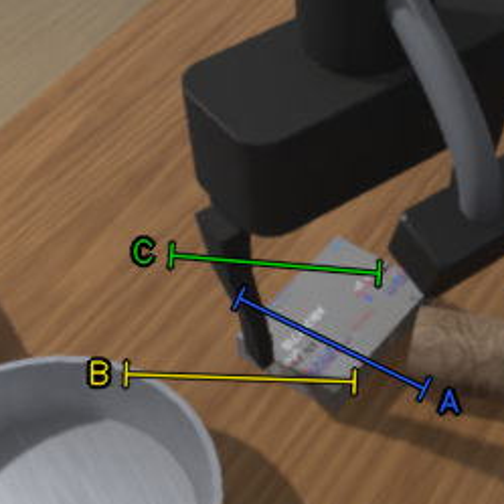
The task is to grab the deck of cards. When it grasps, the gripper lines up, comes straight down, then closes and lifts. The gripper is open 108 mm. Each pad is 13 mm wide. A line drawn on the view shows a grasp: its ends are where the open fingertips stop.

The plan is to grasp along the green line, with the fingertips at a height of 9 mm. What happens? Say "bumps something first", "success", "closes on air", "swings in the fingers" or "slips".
bumps something first
